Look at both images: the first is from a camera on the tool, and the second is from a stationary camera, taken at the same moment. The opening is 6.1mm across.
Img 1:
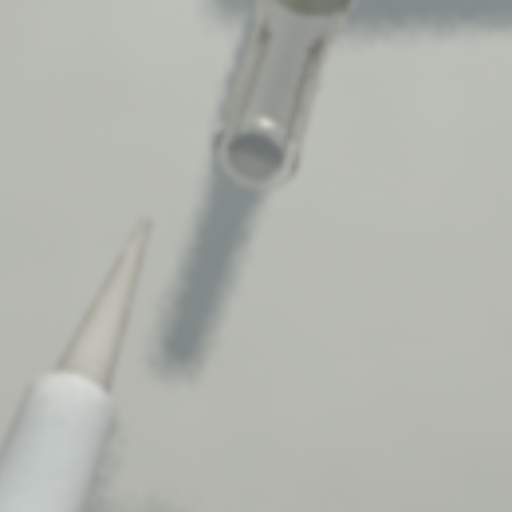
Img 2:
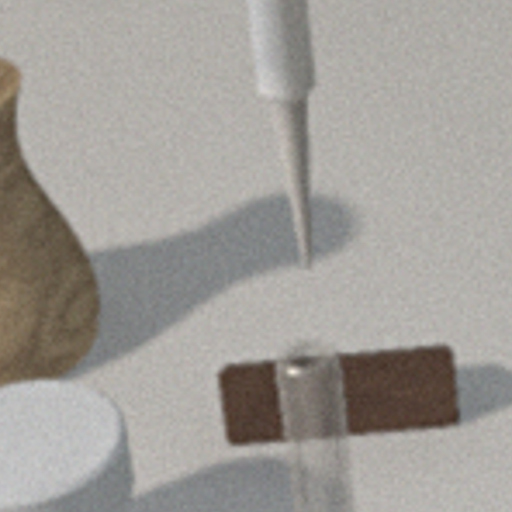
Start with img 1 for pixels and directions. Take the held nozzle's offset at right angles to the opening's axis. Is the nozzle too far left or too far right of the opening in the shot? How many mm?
Left, 8.4 mm

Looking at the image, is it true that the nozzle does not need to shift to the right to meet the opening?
No

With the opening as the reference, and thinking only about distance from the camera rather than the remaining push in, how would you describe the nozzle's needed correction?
Further from the camera

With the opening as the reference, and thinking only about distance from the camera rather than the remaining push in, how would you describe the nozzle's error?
Closer to the camera than the target

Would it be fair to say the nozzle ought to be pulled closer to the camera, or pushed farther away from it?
pushed
